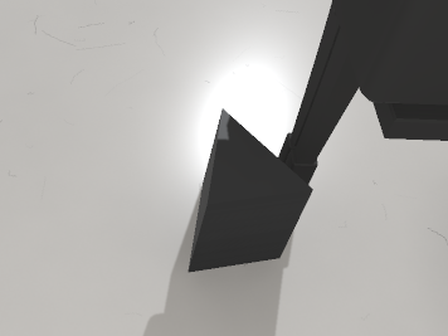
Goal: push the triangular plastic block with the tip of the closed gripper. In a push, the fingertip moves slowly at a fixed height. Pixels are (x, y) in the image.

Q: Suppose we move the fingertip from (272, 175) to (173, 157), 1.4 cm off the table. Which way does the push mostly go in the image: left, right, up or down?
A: left

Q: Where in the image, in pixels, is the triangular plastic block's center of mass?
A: (234, 203)

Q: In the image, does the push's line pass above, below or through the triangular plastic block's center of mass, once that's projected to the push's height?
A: Above it

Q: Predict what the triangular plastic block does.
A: It slides, and turns counterclockwise by about 30° (seen from above).
